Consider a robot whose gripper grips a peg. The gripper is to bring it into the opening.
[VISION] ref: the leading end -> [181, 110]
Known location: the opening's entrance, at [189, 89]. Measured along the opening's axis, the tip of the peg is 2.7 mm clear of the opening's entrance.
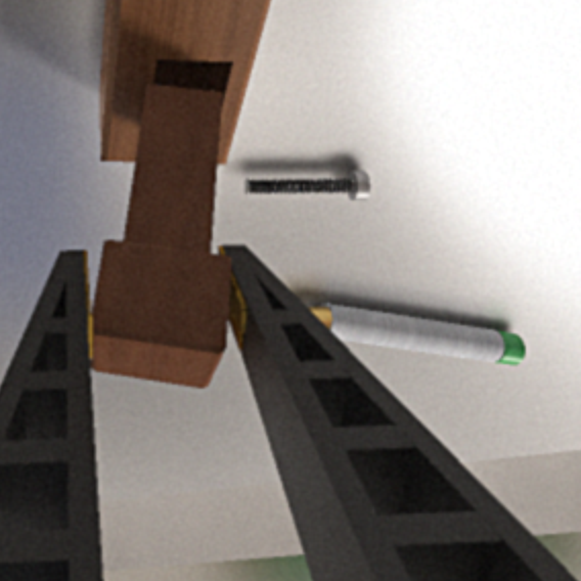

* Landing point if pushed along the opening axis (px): [179, 102]
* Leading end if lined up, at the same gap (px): [190, 97]
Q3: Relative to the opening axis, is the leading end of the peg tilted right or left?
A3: Right
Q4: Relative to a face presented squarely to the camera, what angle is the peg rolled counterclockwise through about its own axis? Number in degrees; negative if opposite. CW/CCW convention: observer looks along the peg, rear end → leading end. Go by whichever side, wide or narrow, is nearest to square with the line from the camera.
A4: -1.6
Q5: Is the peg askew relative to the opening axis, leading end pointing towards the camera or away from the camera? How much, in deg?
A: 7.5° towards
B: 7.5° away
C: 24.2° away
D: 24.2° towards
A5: A
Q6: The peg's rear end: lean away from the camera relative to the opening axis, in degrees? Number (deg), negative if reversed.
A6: +7.5
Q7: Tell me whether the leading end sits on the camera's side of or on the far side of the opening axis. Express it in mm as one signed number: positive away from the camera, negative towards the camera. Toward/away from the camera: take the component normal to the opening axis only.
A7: +3
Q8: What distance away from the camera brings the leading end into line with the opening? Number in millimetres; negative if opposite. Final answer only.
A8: -3
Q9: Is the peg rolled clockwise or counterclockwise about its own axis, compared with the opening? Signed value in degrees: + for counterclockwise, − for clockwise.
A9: +2.4
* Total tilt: 13.5°
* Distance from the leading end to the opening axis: 4 mm
